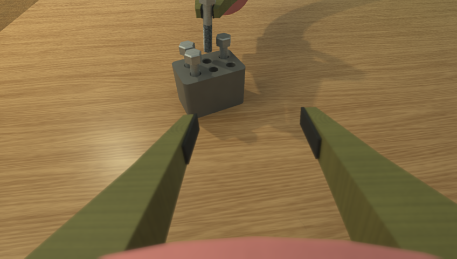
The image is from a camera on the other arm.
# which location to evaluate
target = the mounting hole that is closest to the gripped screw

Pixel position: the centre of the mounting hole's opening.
(207, 60)

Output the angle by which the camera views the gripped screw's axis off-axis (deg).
62 deg

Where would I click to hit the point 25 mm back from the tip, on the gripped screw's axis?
(207, 28)

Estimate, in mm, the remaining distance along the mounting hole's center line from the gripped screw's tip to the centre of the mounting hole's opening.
10.8 mm

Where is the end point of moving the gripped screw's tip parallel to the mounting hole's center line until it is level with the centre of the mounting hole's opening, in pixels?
(208, 59)

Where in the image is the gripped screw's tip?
(207, 50)

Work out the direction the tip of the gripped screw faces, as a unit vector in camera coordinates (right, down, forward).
[-0.06, 0.69, 0.73]

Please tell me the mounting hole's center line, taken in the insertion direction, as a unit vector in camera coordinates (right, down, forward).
[0.00, 0.68, 0.73]

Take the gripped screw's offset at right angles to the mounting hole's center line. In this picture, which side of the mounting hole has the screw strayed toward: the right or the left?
It has strayed toward the right.

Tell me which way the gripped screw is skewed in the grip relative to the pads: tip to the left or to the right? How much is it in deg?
Left, 6 deg

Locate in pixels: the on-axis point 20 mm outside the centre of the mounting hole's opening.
(205, 44)

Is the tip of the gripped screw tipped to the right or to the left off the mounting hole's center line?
Left

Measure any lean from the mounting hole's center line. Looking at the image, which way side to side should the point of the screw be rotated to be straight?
Right

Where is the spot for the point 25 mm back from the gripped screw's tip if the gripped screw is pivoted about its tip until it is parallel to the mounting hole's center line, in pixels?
(206, 28)

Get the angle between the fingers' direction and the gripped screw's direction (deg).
89 deg
